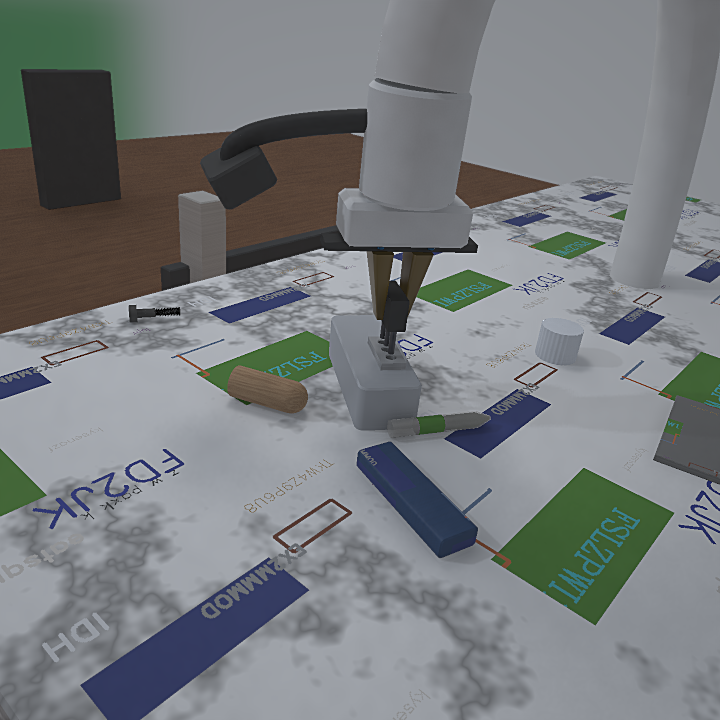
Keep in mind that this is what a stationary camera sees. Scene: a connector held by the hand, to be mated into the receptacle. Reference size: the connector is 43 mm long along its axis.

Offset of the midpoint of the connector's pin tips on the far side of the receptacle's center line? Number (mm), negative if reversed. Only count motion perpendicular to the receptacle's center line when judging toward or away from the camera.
+1.0
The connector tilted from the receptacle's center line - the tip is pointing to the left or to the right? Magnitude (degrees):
0 degrees
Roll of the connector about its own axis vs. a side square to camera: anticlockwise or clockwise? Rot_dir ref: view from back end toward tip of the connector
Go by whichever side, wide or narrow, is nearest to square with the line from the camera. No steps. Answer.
anticlockwise
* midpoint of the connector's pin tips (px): (386, 345)
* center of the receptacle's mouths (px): (386, 349)
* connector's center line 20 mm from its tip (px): (389, 320)
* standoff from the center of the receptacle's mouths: 2.9 mm
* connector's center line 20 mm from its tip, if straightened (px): (389, 320)
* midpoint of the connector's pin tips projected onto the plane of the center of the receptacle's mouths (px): (386, 348)
